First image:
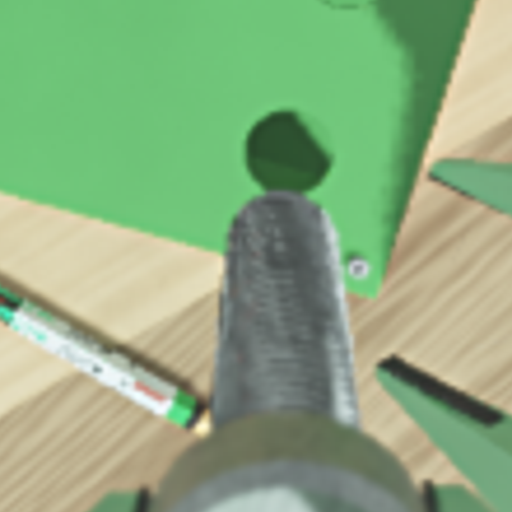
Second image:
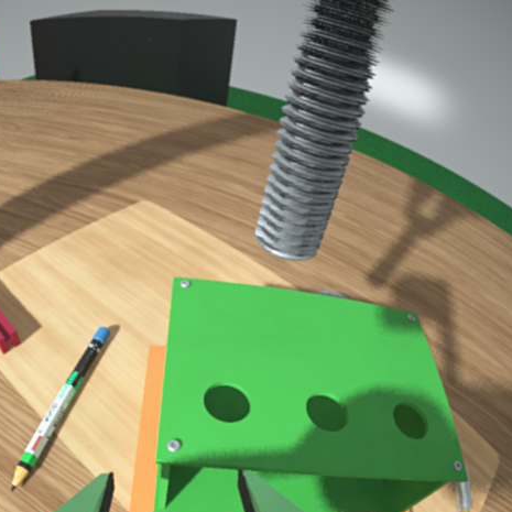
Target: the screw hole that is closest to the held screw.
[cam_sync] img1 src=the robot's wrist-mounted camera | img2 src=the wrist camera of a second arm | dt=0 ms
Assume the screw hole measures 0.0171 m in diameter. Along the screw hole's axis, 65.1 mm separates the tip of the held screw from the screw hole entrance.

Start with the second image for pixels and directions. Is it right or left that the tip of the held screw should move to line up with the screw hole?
Left

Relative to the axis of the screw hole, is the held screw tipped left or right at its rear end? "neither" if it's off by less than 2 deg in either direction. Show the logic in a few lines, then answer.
Tip at [286, 242]
50 mm back along its center line: [341, 37]
If it were straight, that would be at [339, 37]
The difference has a component of 2.2 px right
At about 5.67 px/mm, that's 2.2 / 5.67 = 0.4 mm
Its rear end leans asin(0.4 / 50) = 0° that way
Final answer: neither

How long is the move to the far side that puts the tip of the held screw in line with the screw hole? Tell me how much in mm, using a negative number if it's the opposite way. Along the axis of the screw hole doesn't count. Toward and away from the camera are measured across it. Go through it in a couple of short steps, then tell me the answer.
The second image: tip at [286, 242], screw hole at [227, 401]
The first image: tip at [281, 240], screw hole at [288, 153]
Let g be the gap along the axis, d the offset away from the second image's camera, and s the offset to the right in the second image
s ≈ 3.0 mm
In the second image it looks 40.5 mm out along the axis: 0.57 g + 0.82 d - 0.01 s = 40.5
In the first image it looks 12.4 mm out along the axis: 0.26 g - 0.55 d - 0.79 s = 12.4
Solving: g = 65.3 mm, d = 4.0 mm
Final answer: -4.0
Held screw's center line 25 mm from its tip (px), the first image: [282, 302]
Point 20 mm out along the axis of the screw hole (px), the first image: [290, 183]
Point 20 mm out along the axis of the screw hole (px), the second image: [238, 366]
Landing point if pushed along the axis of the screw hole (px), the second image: [238, 395]
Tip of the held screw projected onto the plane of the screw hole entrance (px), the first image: [278, 129]
